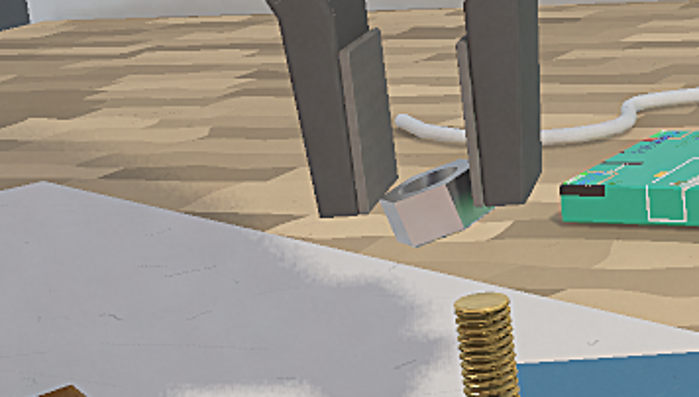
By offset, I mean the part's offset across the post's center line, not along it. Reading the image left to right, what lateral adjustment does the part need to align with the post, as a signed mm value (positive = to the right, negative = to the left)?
+3.4 mm
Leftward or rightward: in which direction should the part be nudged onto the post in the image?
Rightward
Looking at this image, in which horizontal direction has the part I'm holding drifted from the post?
To the left.
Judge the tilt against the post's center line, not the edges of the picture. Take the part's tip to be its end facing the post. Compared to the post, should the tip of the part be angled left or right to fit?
Left.
